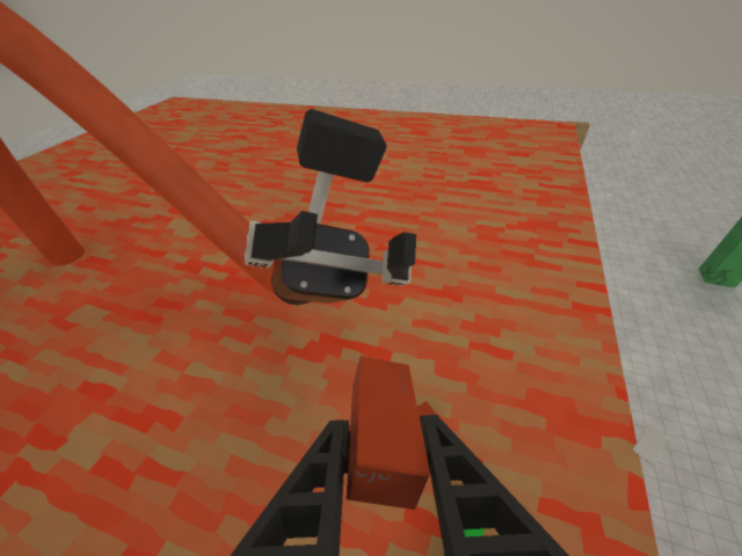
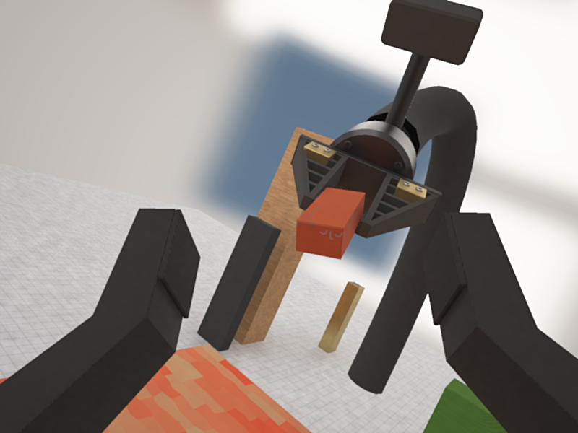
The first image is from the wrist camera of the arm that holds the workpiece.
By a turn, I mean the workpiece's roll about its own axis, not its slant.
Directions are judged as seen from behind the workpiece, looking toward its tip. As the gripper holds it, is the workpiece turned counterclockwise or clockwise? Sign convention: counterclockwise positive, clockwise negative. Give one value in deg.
-16
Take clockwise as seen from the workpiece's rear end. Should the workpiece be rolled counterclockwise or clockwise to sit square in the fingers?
Counterclockwise
